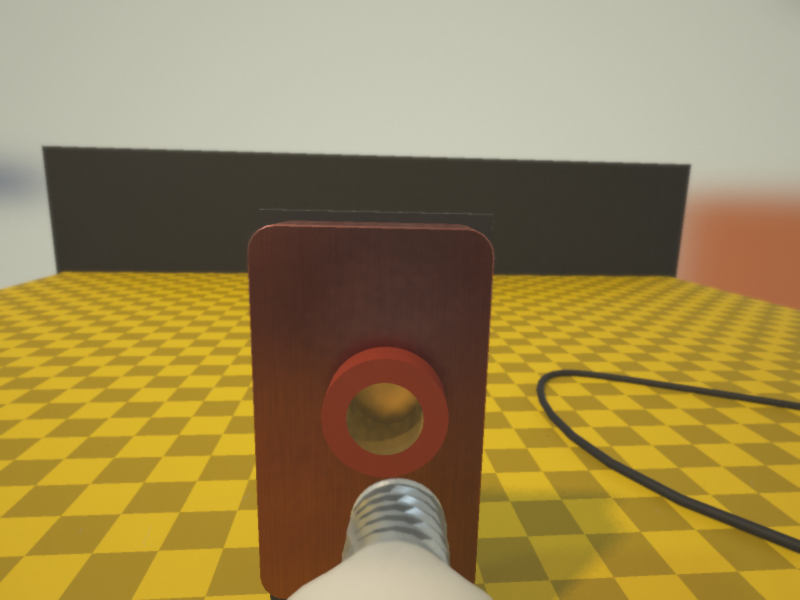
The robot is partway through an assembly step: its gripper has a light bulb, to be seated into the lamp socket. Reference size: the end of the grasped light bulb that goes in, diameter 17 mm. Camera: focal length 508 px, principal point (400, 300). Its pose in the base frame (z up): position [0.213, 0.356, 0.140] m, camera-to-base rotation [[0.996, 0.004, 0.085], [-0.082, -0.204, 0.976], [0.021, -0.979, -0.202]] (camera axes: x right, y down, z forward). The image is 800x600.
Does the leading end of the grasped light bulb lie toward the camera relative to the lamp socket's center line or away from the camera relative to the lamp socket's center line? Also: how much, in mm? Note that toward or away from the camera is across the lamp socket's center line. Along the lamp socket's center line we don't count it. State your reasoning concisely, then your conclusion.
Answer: Leading end at (397, 518), lamp socket at (384, 419)
Gap along the axis ≈ 32.1 mm
Pushed straight in, it lands at (398, 434)
Its miss has a component of 14.2 px away from the camera
Scale that way ≈ 3.91 px/mm
Offset = 14.2 / 3.91 = 3.6 mm
So: away, 3.6 mm
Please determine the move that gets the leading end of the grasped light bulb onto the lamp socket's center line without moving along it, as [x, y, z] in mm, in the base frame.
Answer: [-3.3, 0.3, 3.7]
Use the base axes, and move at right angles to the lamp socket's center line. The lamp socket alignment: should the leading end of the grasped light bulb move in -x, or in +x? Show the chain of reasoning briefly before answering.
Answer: Move right ≈ -3.4 mm, along [1.00, -0.08, -0.02]
Move away from the camera ≈ -3.6 mm, along [-0.02, 0.00, -1.00]
x: -3.4 × 1.0 + -3.6 × -0.02 = -3.3 mm
So: -x
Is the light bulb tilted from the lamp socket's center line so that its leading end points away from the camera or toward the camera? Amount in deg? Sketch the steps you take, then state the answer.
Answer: If it were straight, the light bulb would be seen about 35° from end-on
It's seen about 36° from end-on
Its rear end leans 36 - 35 = 1° away from the camera, so its leading end points toward the camera
So: toward, 1 degree
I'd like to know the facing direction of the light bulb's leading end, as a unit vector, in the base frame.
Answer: [0.10, 0.99, 0.01]
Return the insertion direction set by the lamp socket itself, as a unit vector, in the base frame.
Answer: [0.08, 1.00, 0.00]
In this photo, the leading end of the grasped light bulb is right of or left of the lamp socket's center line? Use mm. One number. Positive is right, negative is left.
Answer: 3.4
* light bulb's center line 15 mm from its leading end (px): (395, 583)
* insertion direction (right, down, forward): [0.00, -0.20, 0.98]
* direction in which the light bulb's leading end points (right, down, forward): [0.02, -0.21, 0.98]
